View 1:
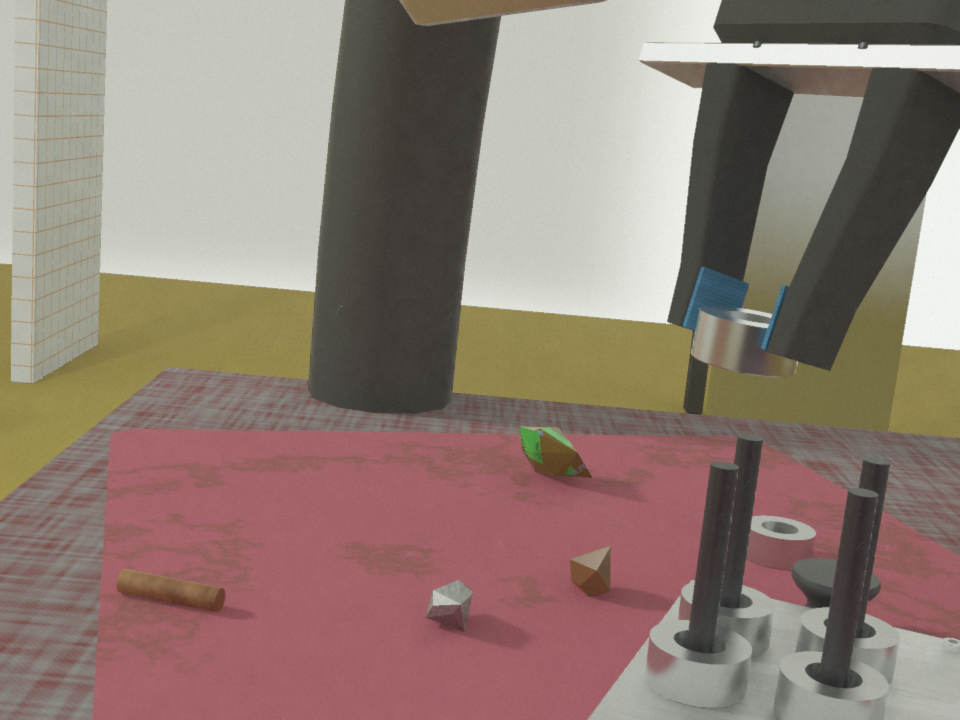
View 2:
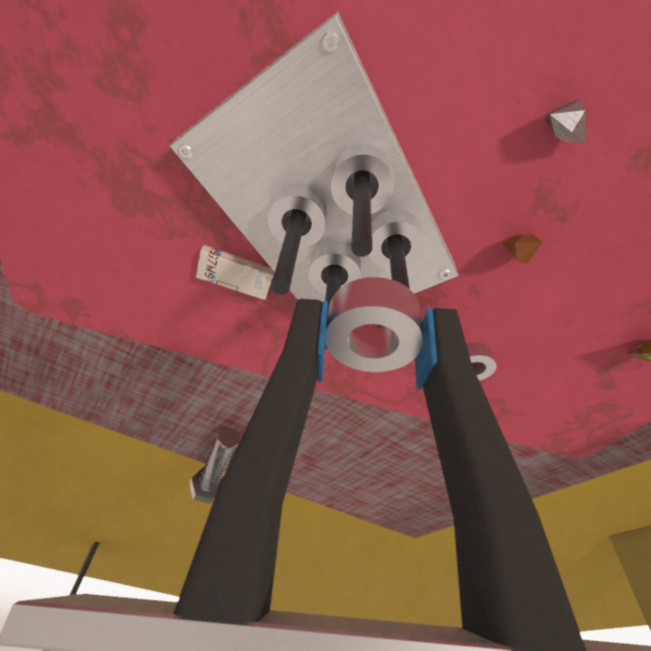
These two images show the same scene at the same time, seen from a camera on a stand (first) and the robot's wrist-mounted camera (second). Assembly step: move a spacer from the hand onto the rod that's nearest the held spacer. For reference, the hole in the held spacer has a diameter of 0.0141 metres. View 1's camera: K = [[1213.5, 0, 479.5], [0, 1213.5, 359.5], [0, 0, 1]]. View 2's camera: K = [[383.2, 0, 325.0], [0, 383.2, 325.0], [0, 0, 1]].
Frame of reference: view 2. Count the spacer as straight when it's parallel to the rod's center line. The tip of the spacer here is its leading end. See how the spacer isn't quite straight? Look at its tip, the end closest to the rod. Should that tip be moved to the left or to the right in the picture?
Left
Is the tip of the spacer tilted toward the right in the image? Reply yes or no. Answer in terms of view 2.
yes
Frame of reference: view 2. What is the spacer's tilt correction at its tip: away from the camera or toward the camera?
The tip needs 2° away from the camera.
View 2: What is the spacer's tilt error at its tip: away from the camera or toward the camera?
The tip is off by 2° toward the camera.
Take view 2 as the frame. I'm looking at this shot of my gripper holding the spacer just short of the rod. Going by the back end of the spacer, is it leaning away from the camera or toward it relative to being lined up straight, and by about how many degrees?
Away from the camera, 2°
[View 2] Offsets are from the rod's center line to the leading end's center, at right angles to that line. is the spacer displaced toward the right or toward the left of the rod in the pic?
toward the right
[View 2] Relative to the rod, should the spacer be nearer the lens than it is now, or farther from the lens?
Nearer
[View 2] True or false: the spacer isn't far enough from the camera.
False
